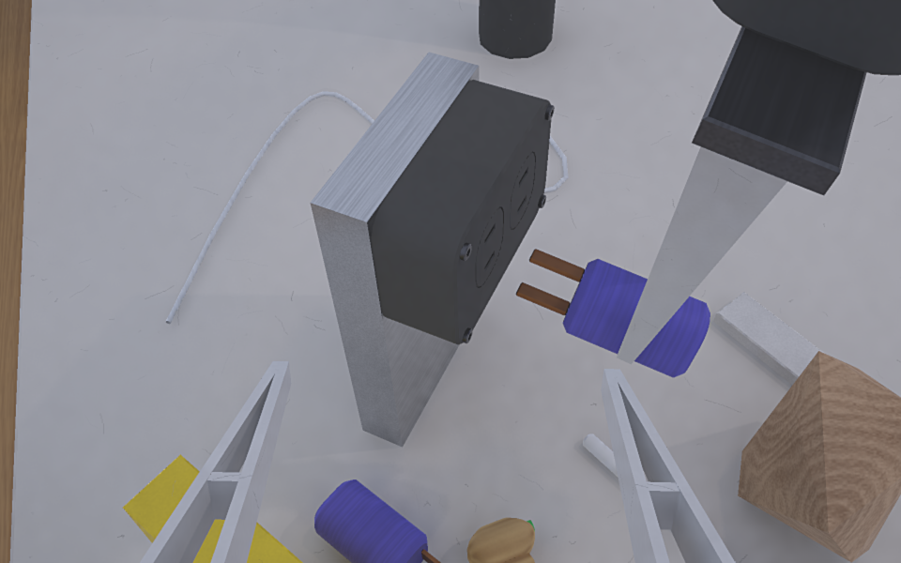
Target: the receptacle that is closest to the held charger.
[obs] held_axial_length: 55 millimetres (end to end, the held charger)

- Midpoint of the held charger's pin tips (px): [524, 271]
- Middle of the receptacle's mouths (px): [489, 248]
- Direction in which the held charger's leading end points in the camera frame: [-0.91, -0.39, 0.12]
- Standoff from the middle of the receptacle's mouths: 12.6 mm
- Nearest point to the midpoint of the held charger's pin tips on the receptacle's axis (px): [528, 260]
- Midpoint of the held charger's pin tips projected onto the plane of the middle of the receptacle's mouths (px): [486, 258]
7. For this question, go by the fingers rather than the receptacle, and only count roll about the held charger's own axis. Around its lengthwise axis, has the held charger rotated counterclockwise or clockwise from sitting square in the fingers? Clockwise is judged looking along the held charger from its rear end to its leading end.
Clockwise
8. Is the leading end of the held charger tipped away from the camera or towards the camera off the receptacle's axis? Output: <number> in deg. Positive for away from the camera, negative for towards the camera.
-10
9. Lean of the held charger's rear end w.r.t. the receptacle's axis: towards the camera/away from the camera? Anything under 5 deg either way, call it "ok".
Away
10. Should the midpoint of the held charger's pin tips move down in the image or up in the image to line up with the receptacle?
Up
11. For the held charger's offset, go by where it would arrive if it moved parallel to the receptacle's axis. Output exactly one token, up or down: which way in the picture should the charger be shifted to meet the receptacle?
up
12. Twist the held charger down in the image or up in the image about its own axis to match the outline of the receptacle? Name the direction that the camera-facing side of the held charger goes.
Down
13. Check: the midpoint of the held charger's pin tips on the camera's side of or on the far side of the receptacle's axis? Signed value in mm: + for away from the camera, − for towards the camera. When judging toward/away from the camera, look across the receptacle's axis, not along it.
0.6
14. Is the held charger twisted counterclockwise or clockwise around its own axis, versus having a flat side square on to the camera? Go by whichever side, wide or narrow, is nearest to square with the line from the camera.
Counterclockwise
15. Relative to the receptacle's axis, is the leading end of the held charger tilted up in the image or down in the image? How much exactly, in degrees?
Up, 4 deg
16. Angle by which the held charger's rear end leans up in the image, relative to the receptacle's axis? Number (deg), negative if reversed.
-4
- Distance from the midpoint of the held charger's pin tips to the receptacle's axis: 3.5 mm
